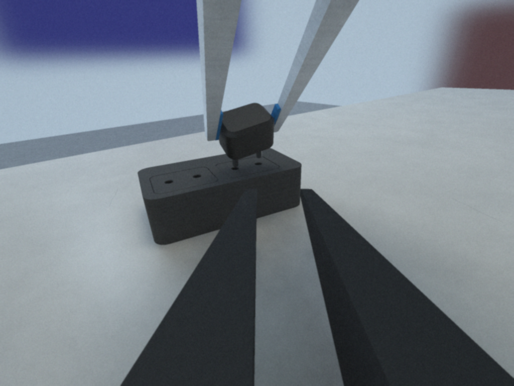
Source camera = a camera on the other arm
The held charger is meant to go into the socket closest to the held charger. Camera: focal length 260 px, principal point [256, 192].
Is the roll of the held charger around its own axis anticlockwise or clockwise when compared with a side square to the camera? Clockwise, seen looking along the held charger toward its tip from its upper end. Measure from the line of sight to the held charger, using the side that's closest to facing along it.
anticlockwise
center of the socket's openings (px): [247, 166]
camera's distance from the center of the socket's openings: 19.5 cm
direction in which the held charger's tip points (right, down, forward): [0.02, 0.61, 0.80]
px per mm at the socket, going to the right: 1.3
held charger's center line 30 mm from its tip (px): [245, 128]
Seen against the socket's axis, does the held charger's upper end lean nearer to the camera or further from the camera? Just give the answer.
nearer
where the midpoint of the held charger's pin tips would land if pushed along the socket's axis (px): [247, 166]
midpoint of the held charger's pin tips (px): [247, 161]
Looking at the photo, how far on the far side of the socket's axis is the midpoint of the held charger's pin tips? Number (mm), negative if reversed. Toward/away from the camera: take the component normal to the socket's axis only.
-2
